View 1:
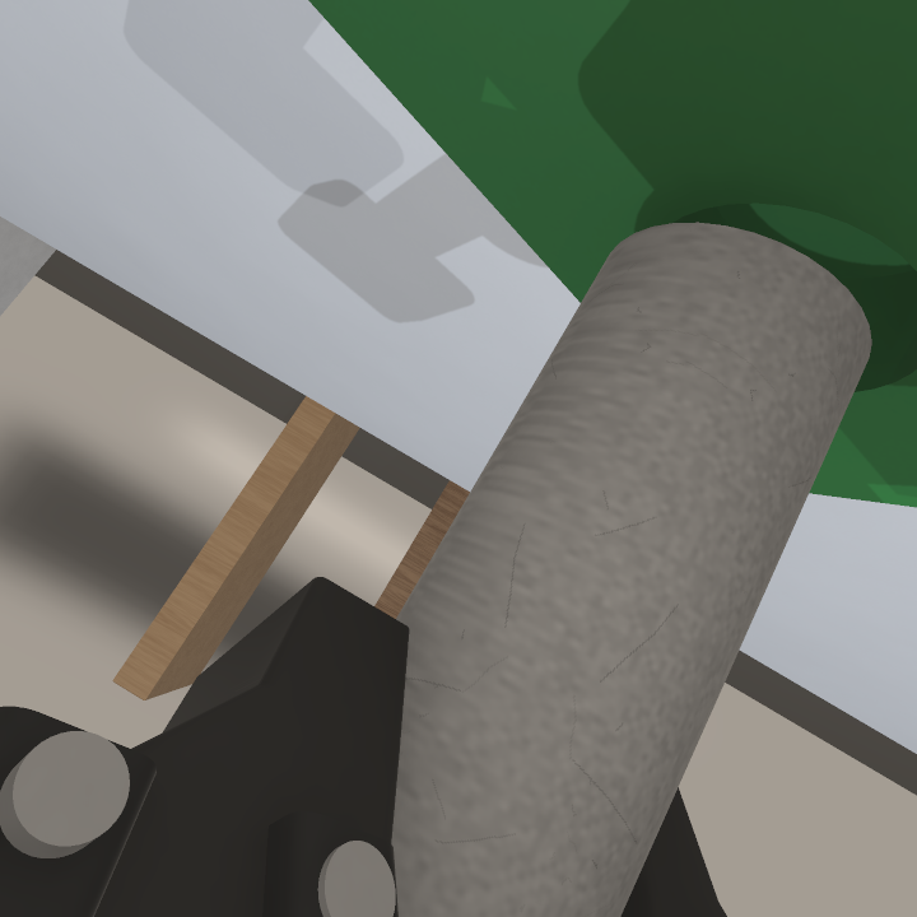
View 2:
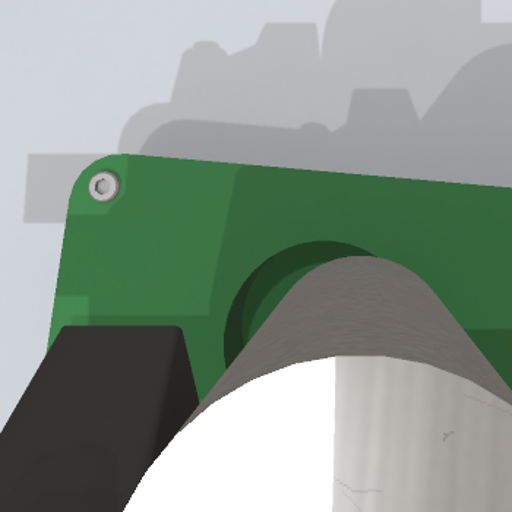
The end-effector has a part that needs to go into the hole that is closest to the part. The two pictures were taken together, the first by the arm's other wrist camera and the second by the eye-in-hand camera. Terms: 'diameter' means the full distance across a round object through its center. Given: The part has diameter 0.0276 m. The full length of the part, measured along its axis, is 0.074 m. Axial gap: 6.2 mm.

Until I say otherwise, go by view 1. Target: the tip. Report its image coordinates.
(723, 321)

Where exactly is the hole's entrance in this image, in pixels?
(774, 310)

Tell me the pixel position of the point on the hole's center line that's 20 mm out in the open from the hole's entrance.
(699, 462)

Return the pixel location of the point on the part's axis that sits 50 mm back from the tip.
(489, 774)

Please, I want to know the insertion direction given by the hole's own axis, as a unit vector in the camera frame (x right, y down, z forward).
[0.50, -0.83, 0.23]

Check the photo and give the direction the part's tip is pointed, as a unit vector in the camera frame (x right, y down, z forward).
[0.50, -0.83, 0.23]

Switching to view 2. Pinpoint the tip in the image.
(360, 352)

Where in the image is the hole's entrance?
(323, 342)

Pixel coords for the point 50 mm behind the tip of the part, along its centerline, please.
(360, 473)

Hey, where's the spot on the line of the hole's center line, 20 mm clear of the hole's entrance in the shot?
(315, 371)

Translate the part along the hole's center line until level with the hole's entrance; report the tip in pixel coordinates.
(360, 344)

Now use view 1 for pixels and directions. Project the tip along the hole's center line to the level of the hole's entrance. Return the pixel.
(747, 275)

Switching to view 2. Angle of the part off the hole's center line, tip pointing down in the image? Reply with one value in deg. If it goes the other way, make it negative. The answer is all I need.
0

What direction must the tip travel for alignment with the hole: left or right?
left

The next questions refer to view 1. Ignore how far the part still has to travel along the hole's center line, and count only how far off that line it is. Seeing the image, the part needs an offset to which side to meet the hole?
The right

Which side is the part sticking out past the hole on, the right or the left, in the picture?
left
